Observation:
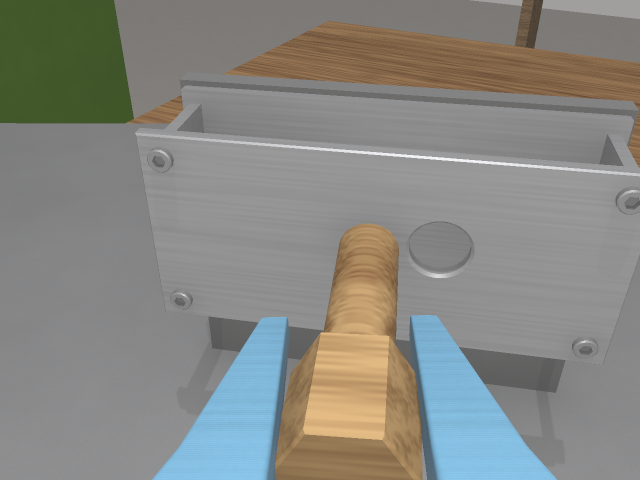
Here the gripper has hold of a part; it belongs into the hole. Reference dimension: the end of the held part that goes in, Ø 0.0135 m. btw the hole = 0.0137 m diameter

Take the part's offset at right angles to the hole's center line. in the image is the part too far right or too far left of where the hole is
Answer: too far left
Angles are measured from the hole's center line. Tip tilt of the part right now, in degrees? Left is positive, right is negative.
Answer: +3°
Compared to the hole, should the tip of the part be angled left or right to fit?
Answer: Right.
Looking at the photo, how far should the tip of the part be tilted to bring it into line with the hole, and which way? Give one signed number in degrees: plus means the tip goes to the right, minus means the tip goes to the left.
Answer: 3°
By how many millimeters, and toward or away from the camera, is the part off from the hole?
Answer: 1.6 mm away from the camera.
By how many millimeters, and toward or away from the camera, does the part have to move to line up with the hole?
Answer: 1.6 mm toward the camera.
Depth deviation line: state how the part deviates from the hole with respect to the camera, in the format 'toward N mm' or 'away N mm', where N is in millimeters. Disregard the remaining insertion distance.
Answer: away 1.6 mm
